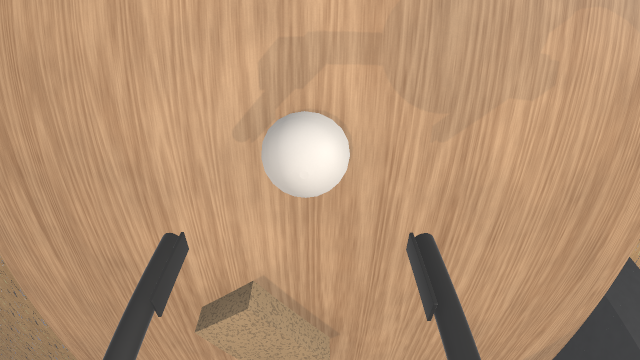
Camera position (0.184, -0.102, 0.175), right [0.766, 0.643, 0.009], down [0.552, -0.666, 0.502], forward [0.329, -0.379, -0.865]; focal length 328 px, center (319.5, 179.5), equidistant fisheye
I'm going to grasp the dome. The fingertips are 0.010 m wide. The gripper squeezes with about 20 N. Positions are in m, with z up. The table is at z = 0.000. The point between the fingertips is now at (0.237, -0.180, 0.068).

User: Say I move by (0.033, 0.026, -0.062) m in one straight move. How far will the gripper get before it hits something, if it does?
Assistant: About 0.062 m

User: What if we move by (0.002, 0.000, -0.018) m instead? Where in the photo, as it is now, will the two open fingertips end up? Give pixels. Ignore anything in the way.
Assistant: (200, 218) and (401, 217)

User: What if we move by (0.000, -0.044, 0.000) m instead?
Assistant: (155, 284) and (341, 292)
